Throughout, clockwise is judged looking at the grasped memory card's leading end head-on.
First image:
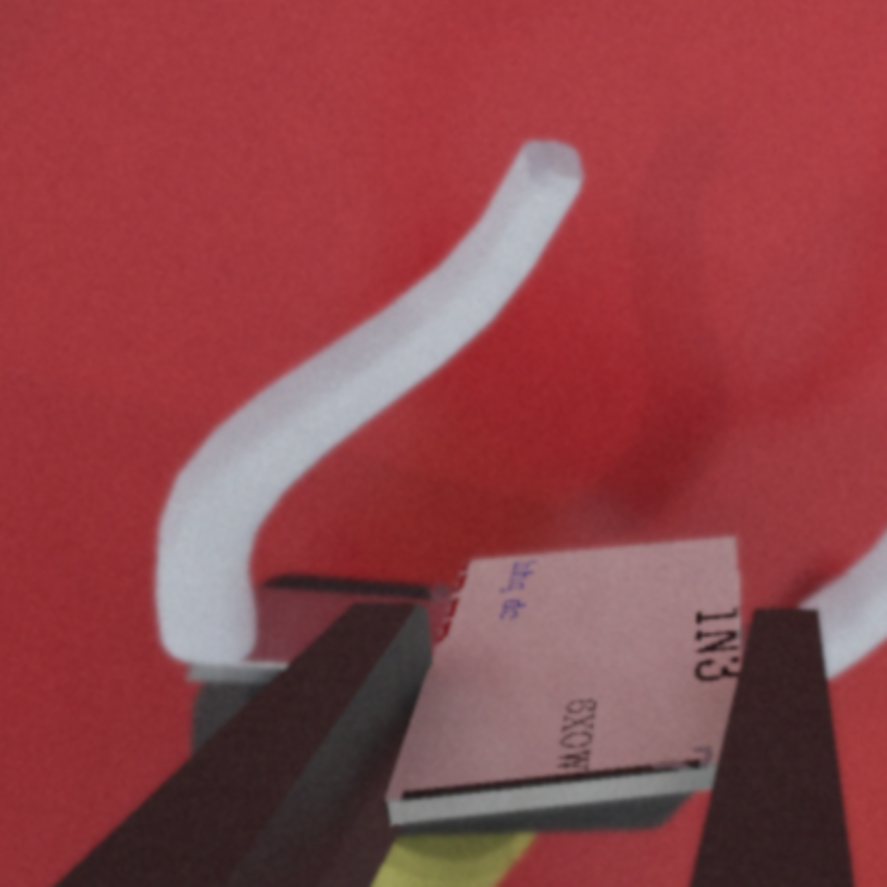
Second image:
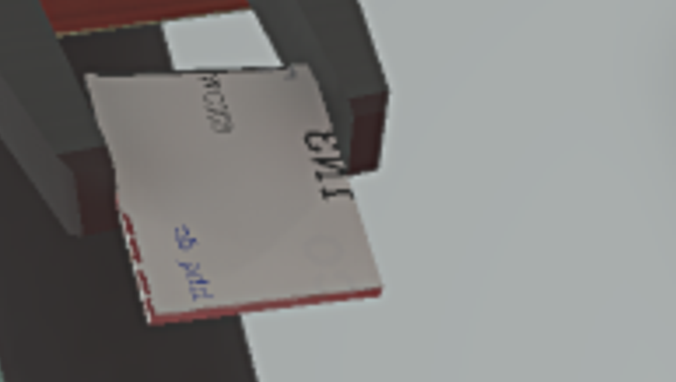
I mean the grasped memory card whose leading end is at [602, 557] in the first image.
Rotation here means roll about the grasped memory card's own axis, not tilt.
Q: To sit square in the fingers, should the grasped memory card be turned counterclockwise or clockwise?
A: Counterclockwise
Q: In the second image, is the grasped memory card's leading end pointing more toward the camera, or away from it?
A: Toward
